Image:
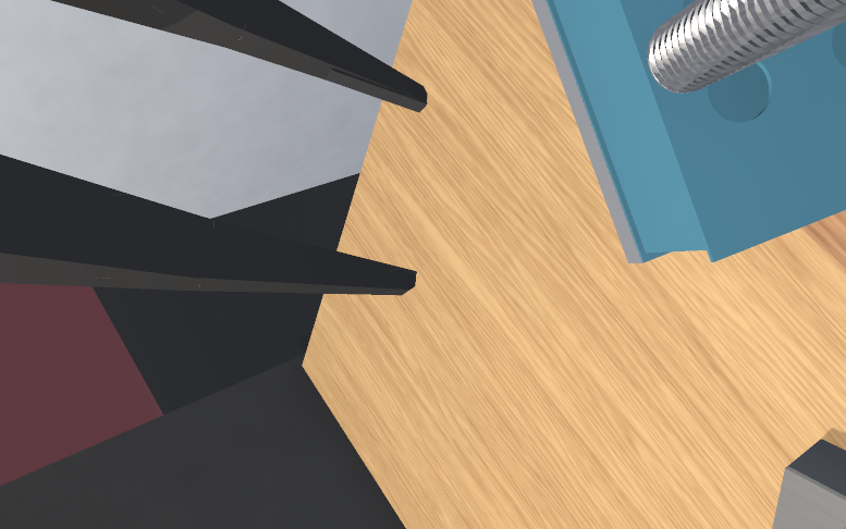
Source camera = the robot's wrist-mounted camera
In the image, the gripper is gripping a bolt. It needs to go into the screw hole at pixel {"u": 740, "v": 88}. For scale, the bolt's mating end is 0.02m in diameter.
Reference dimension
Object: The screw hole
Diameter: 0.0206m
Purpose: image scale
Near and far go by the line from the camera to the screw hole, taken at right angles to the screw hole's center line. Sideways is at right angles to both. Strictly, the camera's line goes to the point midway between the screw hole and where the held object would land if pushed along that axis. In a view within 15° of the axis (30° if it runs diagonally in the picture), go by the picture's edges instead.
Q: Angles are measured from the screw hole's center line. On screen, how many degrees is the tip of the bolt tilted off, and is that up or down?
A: 3°, up

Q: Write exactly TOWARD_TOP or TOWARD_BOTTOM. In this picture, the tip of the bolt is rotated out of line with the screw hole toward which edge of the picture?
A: TOWARD_TOP

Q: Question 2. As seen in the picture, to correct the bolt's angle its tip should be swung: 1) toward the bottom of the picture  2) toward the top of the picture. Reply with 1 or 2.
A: 1

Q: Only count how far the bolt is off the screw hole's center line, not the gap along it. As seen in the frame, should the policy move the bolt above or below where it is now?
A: Below

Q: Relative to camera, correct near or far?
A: Far

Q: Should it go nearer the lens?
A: No

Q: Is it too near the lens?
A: Yes

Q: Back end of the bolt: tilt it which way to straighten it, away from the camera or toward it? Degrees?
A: Toward the camera, 5°
